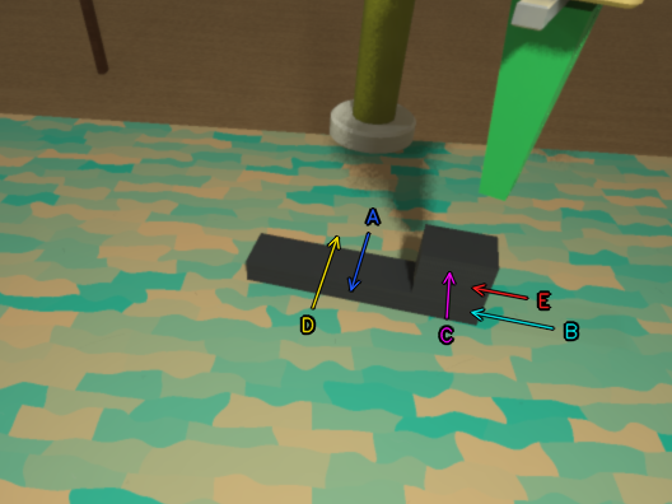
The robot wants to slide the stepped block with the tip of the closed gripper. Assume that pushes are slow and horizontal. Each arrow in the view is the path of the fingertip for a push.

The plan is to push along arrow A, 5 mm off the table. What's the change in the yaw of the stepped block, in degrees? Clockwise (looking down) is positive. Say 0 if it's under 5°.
-29
